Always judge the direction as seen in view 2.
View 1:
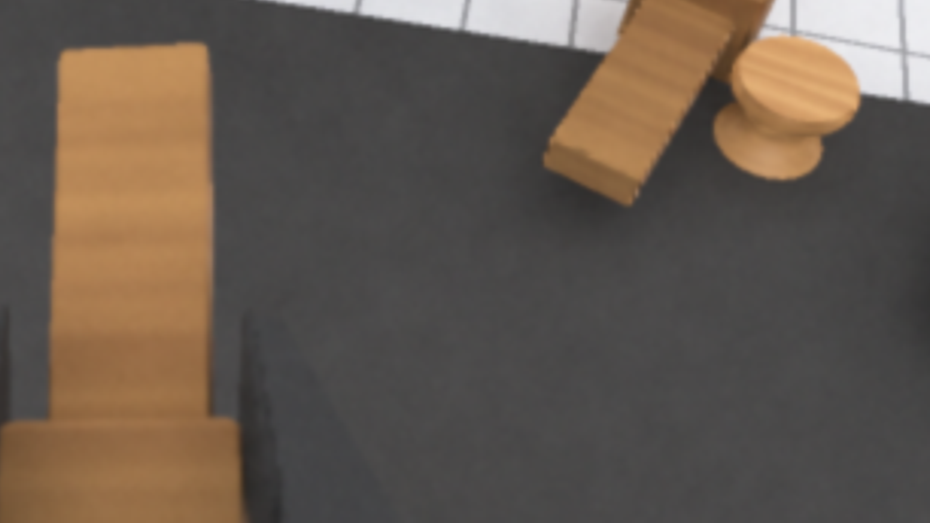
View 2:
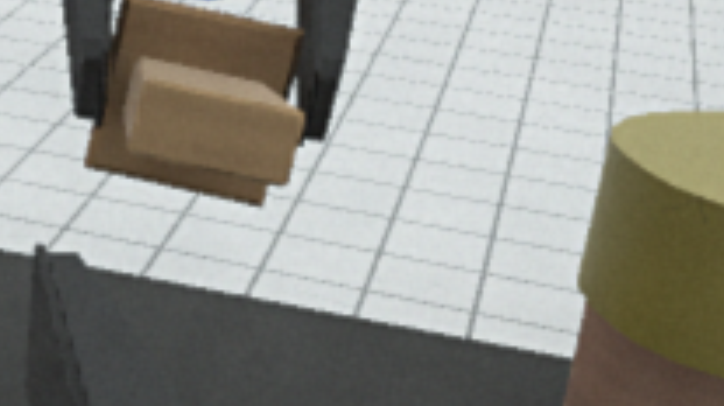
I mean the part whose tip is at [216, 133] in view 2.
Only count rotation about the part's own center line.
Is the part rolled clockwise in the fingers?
Yes
